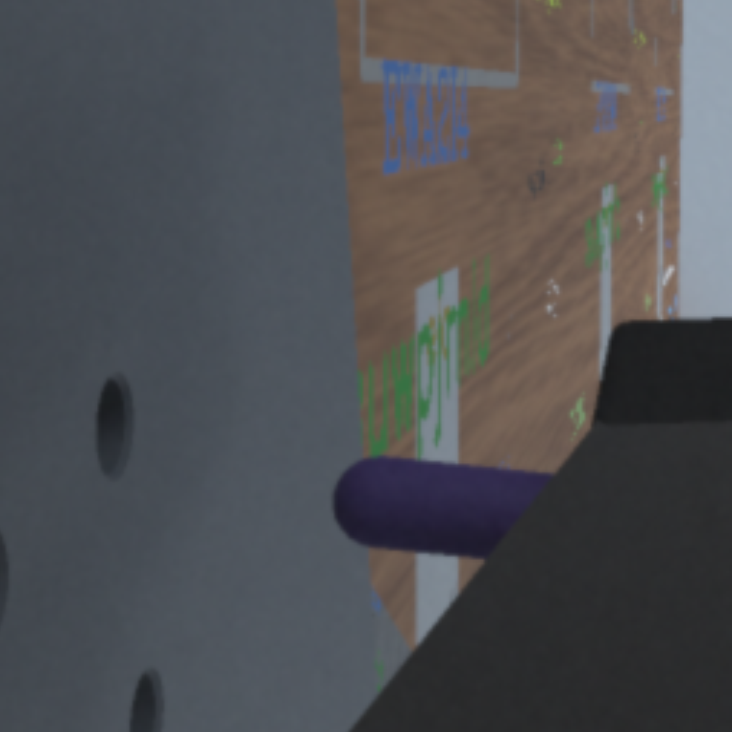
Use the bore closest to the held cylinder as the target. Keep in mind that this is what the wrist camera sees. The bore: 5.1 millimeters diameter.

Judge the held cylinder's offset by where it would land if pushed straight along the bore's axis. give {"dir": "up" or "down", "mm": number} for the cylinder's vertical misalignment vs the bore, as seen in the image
{"dir": "down", "mm": 3}

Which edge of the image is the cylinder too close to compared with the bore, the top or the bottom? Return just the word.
bottom

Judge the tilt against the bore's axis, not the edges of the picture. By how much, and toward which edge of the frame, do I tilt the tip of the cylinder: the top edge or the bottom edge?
5° toward the bottom edge

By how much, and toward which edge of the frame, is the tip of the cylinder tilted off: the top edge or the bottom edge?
5° toward the top edge

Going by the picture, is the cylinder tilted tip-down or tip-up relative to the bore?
tip-up
